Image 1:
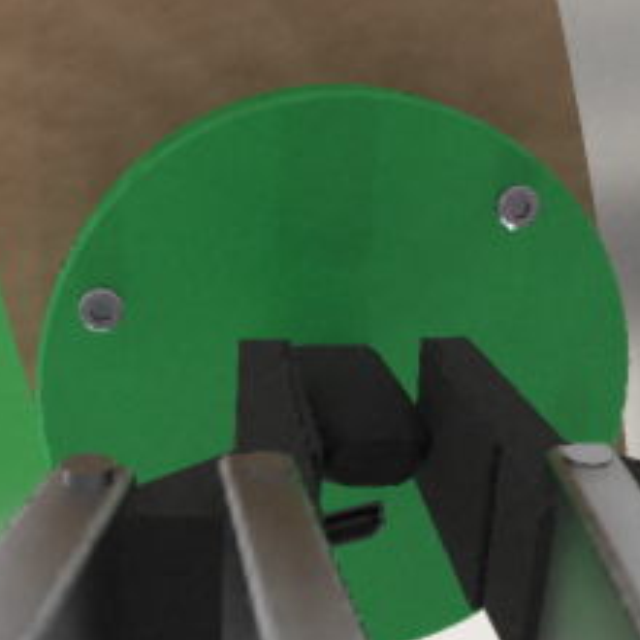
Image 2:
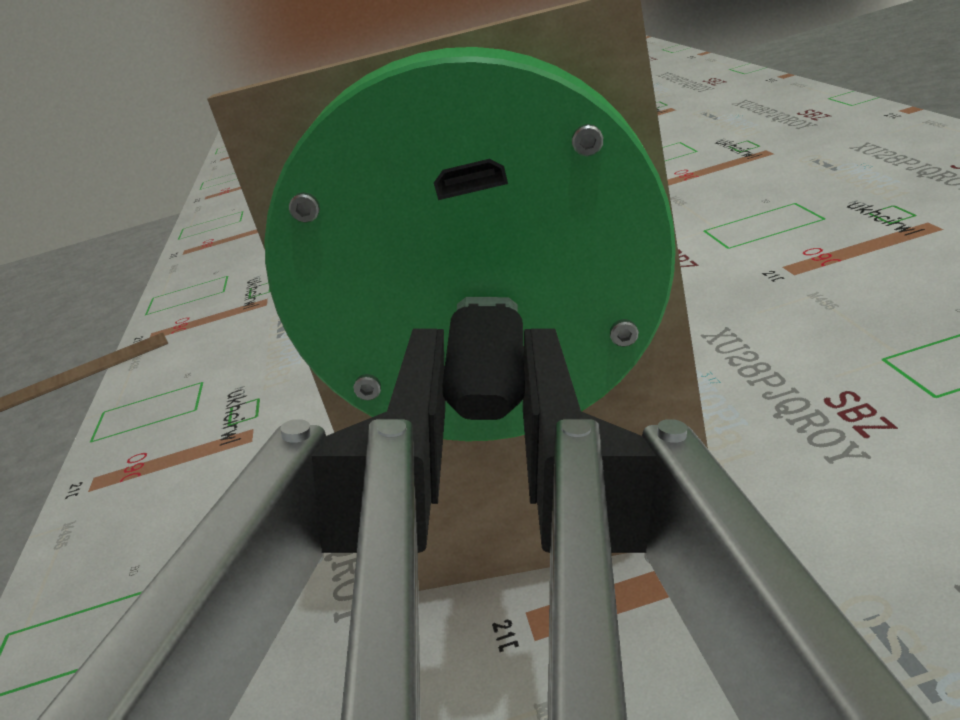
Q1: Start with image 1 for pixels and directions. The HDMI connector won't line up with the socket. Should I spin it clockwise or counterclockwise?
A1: Spin it 13.7° counterclockwise.
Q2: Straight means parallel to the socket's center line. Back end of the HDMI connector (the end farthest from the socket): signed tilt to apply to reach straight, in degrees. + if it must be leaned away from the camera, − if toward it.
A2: 1.6°
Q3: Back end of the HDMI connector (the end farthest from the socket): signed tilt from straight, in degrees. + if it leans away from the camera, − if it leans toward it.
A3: -1.6°
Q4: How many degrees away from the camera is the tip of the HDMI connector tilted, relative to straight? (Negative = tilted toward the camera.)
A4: 1.6°
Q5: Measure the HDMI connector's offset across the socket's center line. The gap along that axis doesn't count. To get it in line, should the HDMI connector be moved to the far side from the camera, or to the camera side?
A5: To the far side from the camera, 29.3 mm.
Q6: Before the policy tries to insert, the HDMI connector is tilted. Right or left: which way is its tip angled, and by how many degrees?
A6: Left, 1.5 degrees
